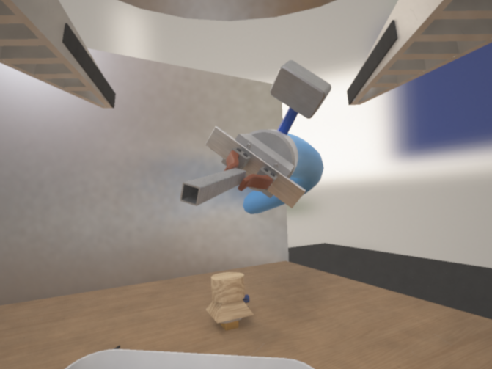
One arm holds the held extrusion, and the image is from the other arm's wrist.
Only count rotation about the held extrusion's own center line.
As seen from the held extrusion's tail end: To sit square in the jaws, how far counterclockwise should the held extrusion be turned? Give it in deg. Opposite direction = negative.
21
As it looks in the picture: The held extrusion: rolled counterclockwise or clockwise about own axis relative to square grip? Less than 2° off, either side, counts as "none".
Counterclockwise
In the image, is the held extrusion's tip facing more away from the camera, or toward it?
Toward
